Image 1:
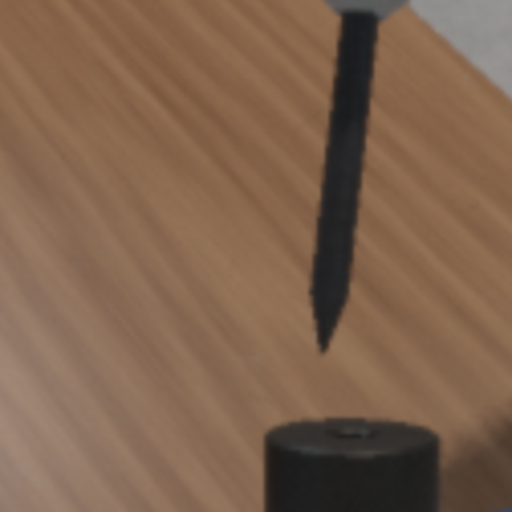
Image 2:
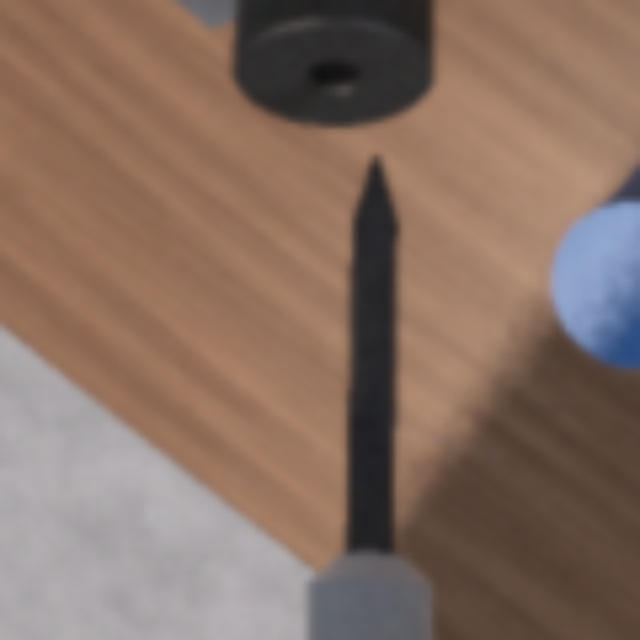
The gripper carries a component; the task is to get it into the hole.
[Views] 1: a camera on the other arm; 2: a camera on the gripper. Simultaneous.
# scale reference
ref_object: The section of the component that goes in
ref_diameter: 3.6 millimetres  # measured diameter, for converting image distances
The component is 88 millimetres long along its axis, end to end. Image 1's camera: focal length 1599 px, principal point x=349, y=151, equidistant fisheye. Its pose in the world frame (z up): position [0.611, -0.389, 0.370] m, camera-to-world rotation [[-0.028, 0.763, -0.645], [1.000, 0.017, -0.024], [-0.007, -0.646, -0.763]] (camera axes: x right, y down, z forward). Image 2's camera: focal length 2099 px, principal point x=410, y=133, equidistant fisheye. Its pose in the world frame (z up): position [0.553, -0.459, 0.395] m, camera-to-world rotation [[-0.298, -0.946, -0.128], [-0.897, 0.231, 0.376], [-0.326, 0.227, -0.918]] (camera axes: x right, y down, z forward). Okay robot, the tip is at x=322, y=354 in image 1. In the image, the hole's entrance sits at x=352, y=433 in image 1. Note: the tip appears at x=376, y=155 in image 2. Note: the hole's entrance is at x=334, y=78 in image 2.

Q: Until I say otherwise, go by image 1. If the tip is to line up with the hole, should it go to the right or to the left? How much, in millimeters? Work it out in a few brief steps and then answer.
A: Tip at x=322, y=354, hole at x=352, y=433
Gap along the axis ≈ 7.0 mm
Pushed straight in, it lands at x=321, y=429
Its miss has a component of 31.5 px to the left
Scale that way ≈ 10.9 px/mm
Offset = 31.5 / 10.9 = 2.9 mm
So: Right, 2.9 mm
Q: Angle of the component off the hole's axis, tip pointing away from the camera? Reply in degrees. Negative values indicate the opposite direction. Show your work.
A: If it were straight, the component would be seen about 82° from end-on
It's seen about 90° from end-on
Its back end leans 90 - 82 = 8° further from the camera, so its tip points nearer to the camera
So: -8
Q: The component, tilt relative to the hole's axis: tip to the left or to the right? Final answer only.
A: Left
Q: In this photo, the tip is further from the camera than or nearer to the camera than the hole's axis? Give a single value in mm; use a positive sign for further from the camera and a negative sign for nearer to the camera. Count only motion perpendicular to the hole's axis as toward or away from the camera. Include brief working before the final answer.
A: Image 1: tip at x=322, y=354, hole at x=352, y=433
Image 2: tip at x=376, y=155, hole at x=334, y=78
Let g be the gap along the axis, d the offset away from image 1's camera, and s the offset to the right in image 1
s ≈ -2.9 mm
In image 1 it looks 7.2 mm out along the axis: 0.98 g + 0.19 d = 7.2
In image 2 it looks 3.4 mm across the axis (right is positive): 0.5 d - 0.87 s = 3.4
Solving: g = 7.0 mm, d = 1.8 mm
So: 1.8
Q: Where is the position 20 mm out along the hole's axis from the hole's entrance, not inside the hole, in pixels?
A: x=356, y=213
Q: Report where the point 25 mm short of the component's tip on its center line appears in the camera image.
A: x=352, y=84
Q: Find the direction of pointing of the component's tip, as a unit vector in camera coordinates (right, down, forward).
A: [-0.11, 0.99, -0.12]
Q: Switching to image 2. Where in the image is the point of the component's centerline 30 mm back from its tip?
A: x=369, y=537
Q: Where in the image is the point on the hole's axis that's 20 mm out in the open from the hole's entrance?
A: x=331, y=305
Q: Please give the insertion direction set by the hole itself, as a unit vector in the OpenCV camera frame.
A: [-0.01, -0.86, 0.51]
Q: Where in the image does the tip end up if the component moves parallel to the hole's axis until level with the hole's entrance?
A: x=376, y=79
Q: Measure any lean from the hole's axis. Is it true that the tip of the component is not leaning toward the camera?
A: No
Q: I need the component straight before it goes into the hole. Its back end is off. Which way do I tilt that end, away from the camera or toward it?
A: Toward the camera.
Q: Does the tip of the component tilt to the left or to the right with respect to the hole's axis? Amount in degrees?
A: Right, 1°
